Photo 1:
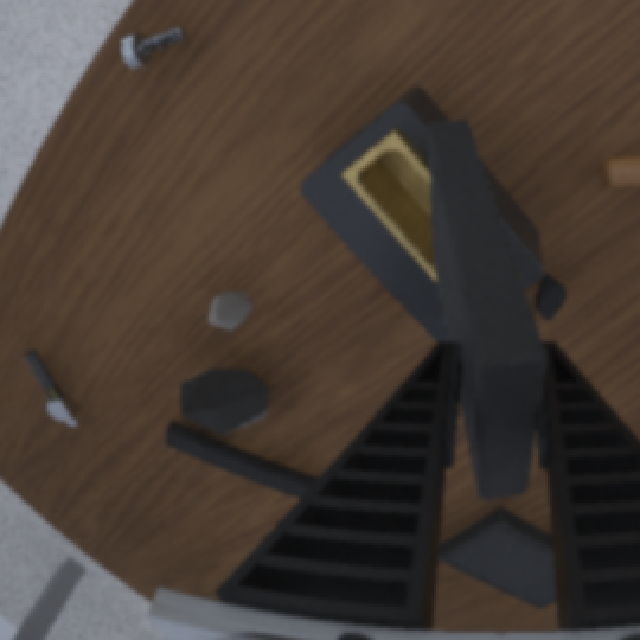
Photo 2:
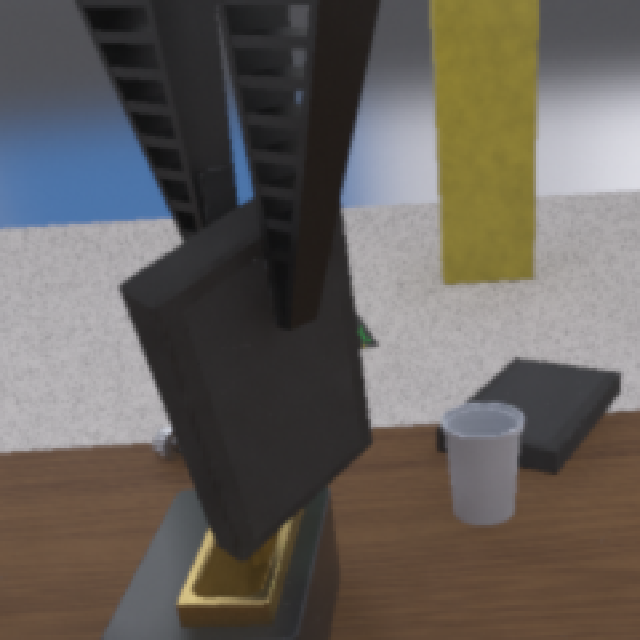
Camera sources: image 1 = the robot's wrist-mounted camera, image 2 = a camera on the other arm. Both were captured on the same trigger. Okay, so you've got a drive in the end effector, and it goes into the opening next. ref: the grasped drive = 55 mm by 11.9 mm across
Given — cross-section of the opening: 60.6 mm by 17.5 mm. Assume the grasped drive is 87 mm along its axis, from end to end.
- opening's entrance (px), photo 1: [432, 231]
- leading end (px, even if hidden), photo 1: [449, 198]
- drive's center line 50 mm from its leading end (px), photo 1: [477, 315]
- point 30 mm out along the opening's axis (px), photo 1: [419, 272]
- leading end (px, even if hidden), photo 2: [297, 492]
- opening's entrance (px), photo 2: [247, 532]
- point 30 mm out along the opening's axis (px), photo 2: [230, 437]
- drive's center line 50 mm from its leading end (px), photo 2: [266, 359]
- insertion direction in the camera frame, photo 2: [0.05, 0.86, 0.50]
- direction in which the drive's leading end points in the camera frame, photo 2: [0.04, 0.63, 0.77]
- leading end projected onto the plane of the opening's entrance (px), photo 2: [301, 516]
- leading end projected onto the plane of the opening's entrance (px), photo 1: [452, 189]
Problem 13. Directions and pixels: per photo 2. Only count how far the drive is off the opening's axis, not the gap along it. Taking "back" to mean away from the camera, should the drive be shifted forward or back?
forward
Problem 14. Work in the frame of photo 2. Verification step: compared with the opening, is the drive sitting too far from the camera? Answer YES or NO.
YES
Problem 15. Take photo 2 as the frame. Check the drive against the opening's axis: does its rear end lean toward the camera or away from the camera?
toward
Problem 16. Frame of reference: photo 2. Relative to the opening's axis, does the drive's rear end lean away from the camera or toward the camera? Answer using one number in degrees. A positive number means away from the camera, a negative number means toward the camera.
-20
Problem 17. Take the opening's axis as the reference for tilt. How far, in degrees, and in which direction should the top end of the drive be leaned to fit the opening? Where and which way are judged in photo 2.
4° to the right
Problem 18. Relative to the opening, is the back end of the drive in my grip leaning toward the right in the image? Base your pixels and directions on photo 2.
No
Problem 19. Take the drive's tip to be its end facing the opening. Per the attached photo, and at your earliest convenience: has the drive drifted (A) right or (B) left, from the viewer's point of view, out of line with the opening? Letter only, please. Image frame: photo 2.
A
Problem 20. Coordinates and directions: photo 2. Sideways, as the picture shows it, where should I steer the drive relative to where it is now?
Further left
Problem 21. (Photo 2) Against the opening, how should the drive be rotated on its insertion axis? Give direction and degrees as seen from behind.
Anticlockwise 38°
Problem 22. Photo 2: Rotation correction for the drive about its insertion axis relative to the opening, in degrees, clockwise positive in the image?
-38
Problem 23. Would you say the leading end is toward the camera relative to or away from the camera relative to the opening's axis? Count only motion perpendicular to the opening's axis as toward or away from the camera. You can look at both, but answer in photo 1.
toward
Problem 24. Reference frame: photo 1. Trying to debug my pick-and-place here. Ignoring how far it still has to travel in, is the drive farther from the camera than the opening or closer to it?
Closer
